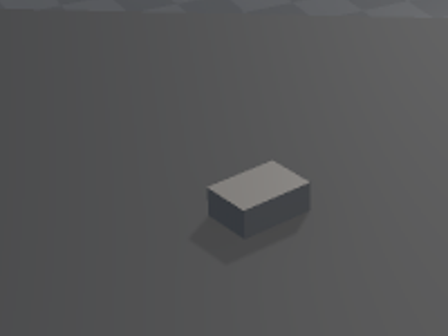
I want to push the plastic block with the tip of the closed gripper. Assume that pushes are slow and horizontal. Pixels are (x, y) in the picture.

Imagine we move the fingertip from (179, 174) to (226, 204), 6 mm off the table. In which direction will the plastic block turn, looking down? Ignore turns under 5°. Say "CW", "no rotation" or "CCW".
CCW

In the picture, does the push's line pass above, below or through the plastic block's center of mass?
Below it

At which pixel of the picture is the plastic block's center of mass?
(259, 199)
